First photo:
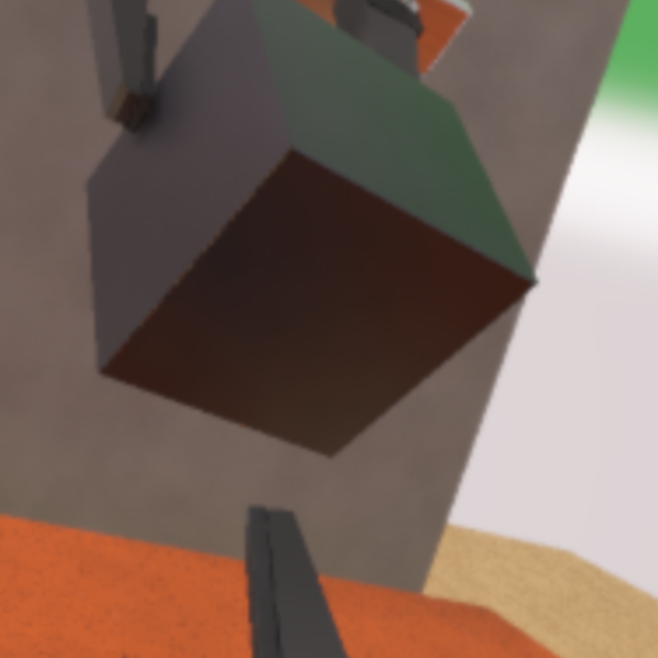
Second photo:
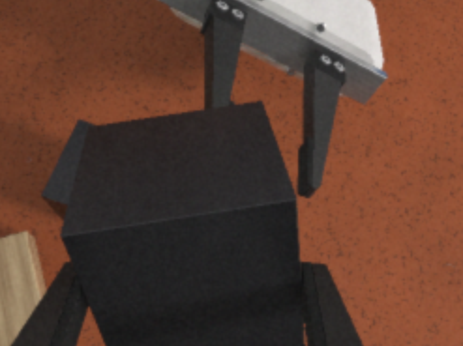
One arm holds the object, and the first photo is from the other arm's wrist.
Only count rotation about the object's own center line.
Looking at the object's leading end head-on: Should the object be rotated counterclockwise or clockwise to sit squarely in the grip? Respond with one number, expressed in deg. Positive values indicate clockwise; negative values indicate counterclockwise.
-8
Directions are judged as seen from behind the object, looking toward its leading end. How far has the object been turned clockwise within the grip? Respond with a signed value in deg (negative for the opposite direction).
-8
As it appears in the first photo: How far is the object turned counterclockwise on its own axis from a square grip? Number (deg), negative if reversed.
-8
